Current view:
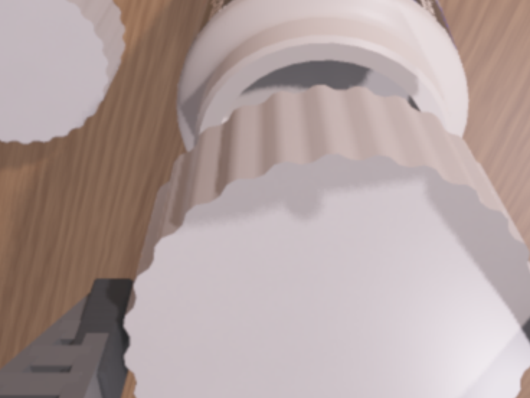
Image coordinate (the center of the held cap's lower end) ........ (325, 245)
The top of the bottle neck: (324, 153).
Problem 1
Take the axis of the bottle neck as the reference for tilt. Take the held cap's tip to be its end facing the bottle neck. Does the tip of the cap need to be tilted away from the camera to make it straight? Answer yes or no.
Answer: no

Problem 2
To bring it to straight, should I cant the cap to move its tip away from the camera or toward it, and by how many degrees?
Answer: Tip toward the camera, 8°

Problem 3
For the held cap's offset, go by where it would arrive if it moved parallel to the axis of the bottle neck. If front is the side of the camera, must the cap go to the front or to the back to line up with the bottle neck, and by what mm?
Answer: To the front, 1 mm.

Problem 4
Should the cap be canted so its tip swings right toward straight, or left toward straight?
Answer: Right

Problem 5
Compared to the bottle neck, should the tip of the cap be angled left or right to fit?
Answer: Right.

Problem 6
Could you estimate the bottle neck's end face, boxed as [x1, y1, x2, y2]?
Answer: [198, 42, 447, 248]

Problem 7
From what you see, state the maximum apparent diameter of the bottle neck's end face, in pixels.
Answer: 249 px

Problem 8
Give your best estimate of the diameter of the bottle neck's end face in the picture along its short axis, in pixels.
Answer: 204 px

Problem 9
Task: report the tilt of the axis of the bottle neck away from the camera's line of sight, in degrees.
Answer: 36°

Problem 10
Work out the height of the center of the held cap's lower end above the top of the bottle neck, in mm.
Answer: 26 mm

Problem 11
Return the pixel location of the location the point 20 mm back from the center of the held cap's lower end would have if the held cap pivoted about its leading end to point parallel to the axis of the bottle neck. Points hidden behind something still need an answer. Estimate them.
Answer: (327, 339)

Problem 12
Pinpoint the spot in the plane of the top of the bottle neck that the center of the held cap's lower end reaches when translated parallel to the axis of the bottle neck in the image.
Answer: (324, 156)
